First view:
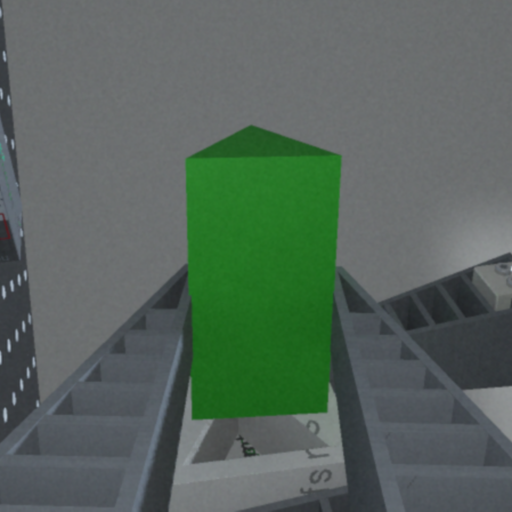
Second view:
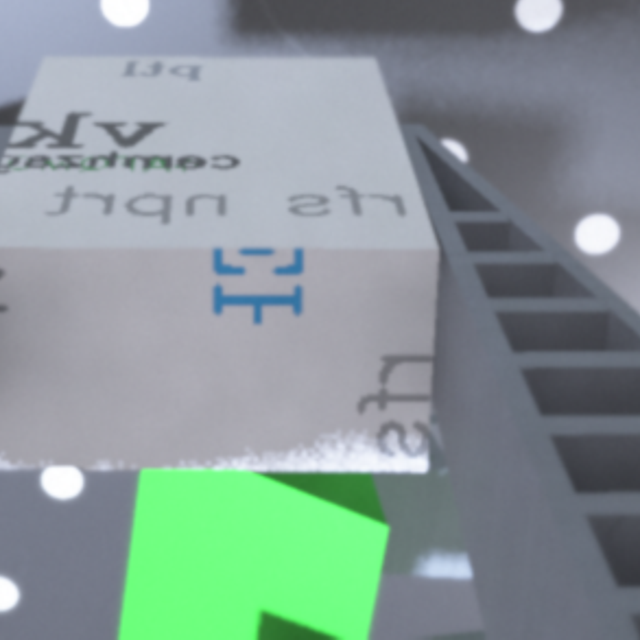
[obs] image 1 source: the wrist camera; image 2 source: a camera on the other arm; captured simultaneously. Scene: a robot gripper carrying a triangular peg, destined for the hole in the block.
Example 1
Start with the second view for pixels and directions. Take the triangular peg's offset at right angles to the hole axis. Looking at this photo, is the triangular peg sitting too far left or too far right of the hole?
It's sitting too far right.
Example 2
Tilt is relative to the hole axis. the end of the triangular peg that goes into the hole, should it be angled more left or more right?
left
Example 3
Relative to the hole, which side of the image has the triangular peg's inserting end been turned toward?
Right
